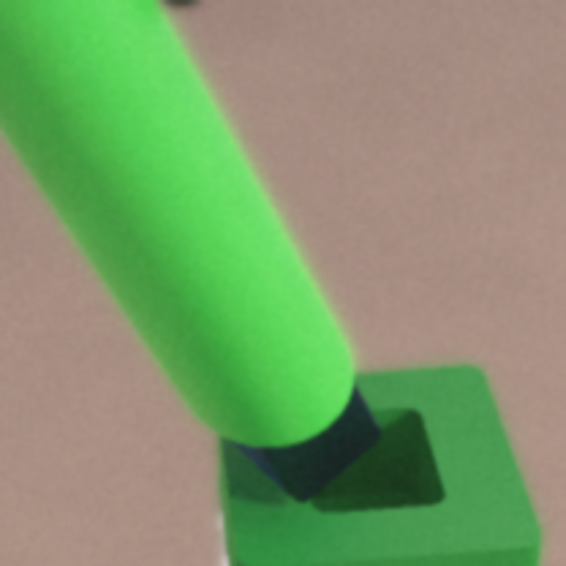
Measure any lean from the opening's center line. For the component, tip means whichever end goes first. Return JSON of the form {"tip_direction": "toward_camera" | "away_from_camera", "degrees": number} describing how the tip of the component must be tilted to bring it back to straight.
{"tip_direction": "toward_camera", "degrees": 16.1}
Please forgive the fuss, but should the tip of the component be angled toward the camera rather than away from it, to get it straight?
Yes
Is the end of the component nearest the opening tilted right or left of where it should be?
right
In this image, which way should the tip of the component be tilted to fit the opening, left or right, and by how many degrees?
Left, 22.1 degrees
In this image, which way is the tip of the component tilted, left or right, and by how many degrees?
Right, 22.1 degrees
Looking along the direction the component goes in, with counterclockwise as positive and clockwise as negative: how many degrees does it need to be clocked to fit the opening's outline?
-25.1°
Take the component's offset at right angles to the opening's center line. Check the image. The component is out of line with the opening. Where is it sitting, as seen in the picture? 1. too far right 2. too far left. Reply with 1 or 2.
2
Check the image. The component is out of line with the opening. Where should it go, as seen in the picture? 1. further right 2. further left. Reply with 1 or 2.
1
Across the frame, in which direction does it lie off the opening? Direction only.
left
